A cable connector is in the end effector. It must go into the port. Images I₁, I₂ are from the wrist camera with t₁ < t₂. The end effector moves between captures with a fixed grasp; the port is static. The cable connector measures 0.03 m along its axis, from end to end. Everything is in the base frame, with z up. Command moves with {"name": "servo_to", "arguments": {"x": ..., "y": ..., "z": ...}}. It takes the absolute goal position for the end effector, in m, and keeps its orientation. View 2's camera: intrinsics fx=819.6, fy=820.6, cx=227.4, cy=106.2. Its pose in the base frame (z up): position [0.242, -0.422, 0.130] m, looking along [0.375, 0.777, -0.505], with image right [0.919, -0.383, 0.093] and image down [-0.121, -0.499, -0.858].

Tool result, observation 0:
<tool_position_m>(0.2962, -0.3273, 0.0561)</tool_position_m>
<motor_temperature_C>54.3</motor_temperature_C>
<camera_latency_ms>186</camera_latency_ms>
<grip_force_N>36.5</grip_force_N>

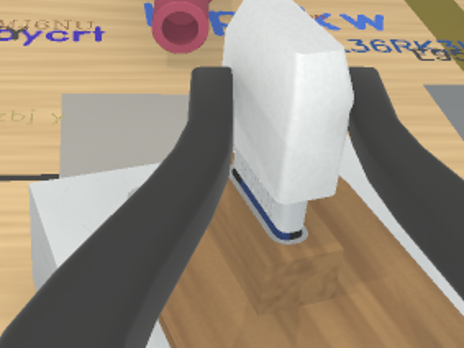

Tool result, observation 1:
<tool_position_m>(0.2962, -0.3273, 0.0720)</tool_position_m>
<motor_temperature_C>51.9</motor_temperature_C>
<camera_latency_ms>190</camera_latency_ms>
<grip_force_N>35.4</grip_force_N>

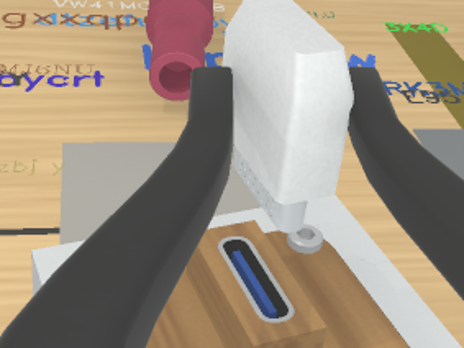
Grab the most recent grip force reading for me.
35.4 N
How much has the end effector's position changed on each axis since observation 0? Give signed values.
(0.0000, 0.0000, 0.0159)
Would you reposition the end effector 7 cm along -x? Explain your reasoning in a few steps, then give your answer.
Now at (0.2962, -0.3273, 0.0720)
Move by (-0.0700, 0.0000, 0.0000)
x: 0.2962 - 0.0700 = 0.2262
y: -0.3273 + 0.0000 = -0.3273
z: 0.0720 + 0.0000 = 0.0720
Final answer: {"name": "servo_to", "arguments": {"x": 0.2262, "y": -0.3273, "z": 0.0720}}
